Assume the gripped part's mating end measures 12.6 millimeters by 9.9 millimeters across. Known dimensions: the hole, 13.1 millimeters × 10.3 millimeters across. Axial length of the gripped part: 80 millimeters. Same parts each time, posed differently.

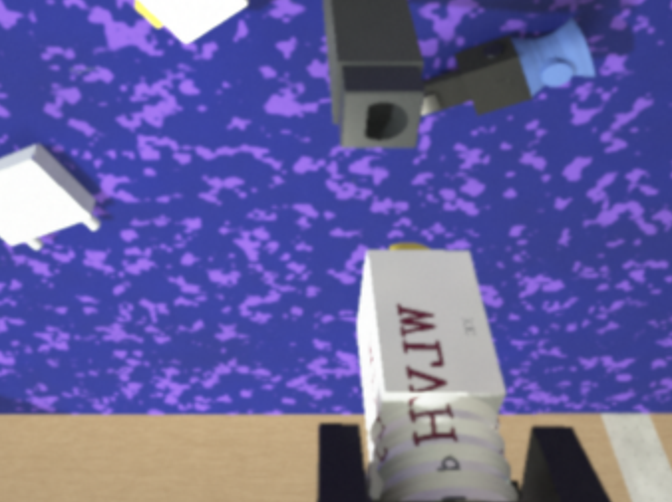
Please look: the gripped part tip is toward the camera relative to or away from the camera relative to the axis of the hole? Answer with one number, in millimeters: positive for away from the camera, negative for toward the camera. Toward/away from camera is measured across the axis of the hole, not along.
0
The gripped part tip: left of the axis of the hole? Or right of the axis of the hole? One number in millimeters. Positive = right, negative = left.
0
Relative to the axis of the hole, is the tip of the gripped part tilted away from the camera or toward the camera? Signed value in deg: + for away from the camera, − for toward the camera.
0
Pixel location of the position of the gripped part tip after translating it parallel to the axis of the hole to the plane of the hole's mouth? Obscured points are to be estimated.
(381, 121)

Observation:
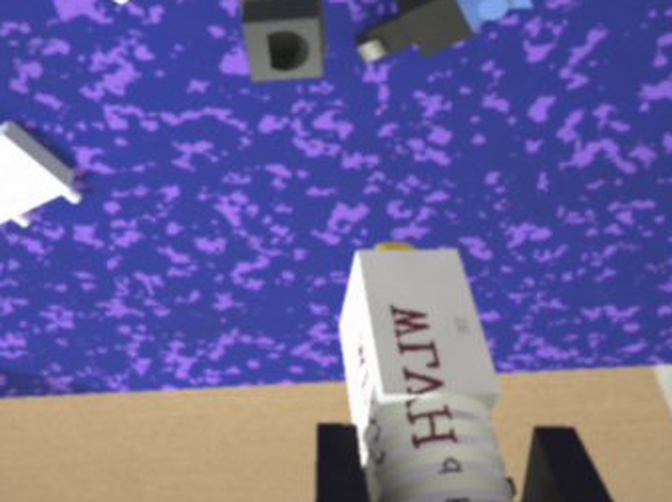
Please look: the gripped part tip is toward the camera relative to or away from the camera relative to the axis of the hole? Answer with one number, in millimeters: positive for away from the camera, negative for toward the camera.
+13
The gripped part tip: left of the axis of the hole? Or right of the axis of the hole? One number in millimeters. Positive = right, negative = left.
+20
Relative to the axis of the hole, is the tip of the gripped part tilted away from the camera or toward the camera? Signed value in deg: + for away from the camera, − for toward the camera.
-1
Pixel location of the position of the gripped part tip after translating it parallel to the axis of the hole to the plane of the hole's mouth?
(363, 84)
